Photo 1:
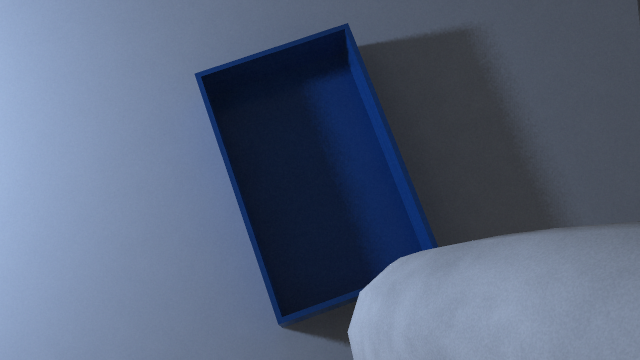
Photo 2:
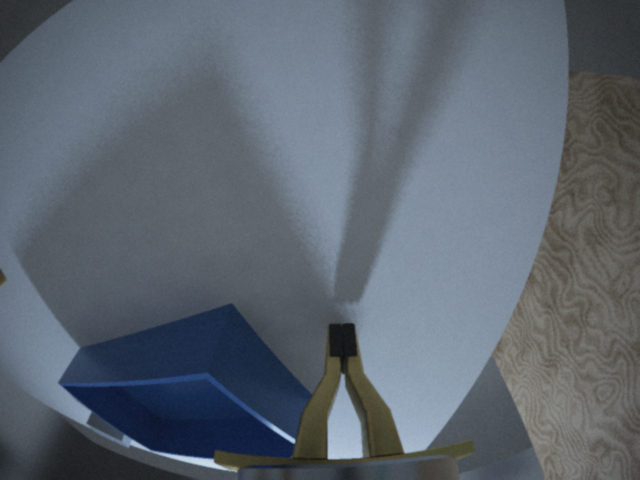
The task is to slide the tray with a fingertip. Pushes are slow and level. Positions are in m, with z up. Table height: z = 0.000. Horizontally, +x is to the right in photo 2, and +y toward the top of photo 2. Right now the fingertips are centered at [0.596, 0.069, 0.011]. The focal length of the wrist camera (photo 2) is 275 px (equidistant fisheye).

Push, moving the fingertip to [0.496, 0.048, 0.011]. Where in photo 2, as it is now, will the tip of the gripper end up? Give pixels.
[175, 347]

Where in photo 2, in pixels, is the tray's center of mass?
[177, 398]

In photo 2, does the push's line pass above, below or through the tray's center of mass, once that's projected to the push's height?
Above it

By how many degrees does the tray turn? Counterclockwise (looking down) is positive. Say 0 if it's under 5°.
17

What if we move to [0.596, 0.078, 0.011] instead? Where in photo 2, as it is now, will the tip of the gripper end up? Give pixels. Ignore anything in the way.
[341, 322]
